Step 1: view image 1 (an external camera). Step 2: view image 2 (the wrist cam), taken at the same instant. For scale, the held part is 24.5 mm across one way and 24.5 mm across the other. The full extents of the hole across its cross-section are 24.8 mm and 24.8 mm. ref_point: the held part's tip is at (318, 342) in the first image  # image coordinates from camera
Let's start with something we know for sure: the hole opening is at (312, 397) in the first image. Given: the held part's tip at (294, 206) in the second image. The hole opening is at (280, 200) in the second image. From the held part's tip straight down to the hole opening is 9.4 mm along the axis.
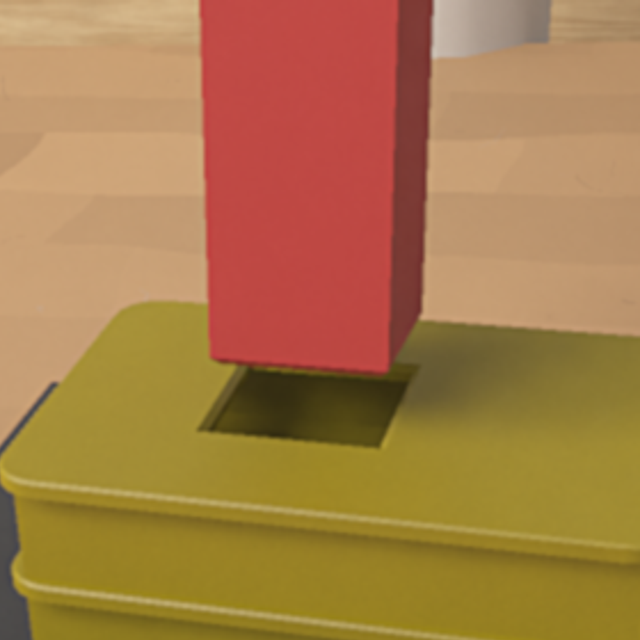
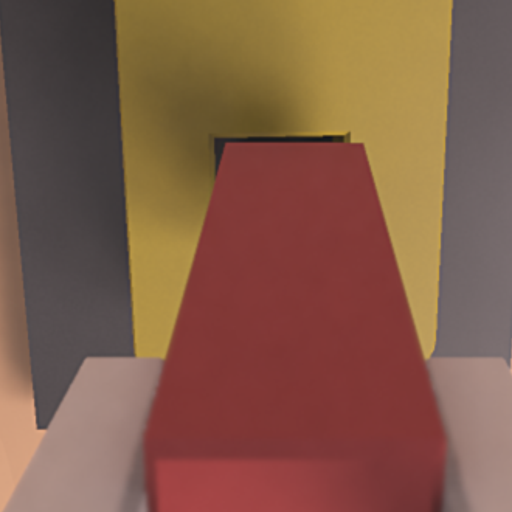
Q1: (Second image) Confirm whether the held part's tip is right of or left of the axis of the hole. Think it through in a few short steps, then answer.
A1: Tip at (294, 206), hole at (280, 200)
Gap along the axis ≈ 9.4 mm
Pushed straight in, it lands at (290, 192)
Its miss has a component of 11.9 px right
Scale that way ≈ 5.2 px/mm
Offset = 11.9 / 5.2 = 2.3 mm
=> Right
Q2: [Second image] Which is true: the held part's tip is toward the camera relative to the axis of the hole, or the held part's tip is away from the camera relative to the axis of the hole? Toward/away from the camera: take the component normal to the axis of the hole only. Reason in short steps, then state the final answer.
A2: The second image: tip at (294, 206), hole at (280, 200)
The first image: tip at (318, 342), hole at (312, 397)
Let g be the gap along the axis, d the offset away from the second image's camera, and s the offset to the right in the second image
s ≈ 2.3 mm
In the second image it looks 1.8 mm out along the axis: 0.3 g + 0.95 d - 0.02 s = 1.8
In the first image it looks 7.4 mm out along the axis: 0.9 g - 0.01 d - 0.45 s = 7.4
Solving: g = 9.4 mm, d = -1.0 mm
=> Toward
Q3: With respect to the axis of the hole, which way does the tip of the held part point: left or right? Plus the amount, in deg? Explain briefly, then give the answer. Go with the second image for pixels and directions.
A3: Tip at (294, 206)
50 mm back along its center line: (294, 318)
If it were straight, that would be at (328, 316)
The difference has a component of 33.0 px left
At about 7.46 px/mm, that's 33.0 / 7.46 = 4.4 mm
Its rear end leans asin(4.4 / 50) = 5° that way, so its tip points right
=> Right, 5°
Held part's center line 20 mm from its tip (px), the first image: (319, 198)
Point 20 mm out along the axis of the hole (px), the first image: (310, 264)
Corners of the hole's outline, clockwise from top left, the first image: (251, 353), (414, 366), (378, 445), (204, 428)
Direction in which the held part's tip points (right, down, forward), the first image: [0.03, 0.86, 0.51]
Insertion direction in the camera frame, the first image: [0.05, 0.81, 0.58]
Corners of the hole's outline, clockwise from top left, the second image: (214, 138), (345, 136), (343, 258), (217, 262)
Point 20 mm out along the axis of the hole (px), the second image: (289, 233)
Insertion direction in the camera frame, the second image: [-0.09, -0.30, 0.95]
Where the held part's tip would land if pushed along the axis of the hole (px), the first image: (319, 404)
